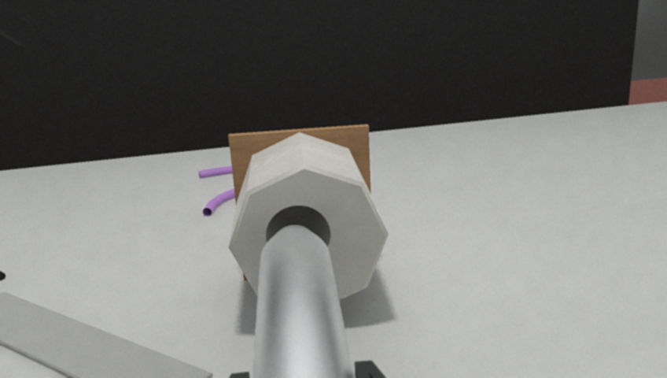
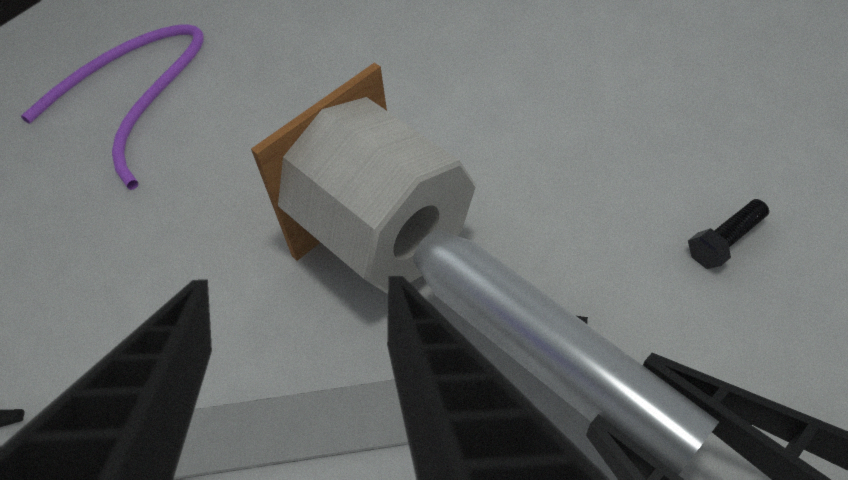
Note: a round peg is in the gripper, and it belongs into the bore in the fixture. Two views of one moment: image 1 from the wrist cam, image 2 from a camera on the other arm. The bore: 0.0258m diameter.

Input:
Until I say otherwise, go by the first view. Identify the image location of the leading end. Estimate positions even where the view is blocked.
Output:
[294, 245]
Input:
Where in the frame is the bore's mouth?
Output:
[298, 236]
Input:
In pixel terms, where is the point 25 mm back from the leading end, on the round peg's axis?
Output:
[296, 274]
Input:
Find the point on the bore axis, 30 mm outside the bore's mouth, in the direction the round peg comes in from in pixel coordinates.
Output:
[301, 268]
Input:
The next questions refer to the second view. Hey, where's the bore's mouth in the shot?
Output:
[416, 233]
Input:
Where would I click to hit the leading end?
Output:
[428, 247]
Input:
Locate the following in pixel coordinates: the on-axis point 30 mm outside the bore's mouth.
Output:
[472, 275]
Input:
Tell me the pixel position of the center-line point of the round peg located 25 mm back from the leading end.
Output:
[475, 284]
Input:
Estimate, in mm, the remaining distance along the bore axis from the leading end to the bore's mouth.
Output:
8.1 mm
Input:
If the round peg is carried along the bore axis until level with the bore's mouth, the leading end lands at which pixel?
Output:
[413, 236]
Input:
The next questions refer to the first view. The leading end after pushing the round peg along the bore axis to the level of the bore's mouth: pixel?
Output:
[293, 237]
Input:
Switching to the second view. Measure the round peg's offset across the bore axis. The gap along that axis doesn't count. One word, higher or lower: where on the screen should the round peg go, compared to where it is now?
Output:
higher
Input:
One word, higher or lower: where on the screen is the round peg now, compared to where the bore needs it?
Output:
lower
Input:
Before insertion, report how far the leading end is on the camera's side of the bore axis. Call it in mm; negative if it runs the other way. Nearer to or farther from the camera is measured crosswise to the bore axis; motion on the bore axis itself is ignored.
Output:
+0.4
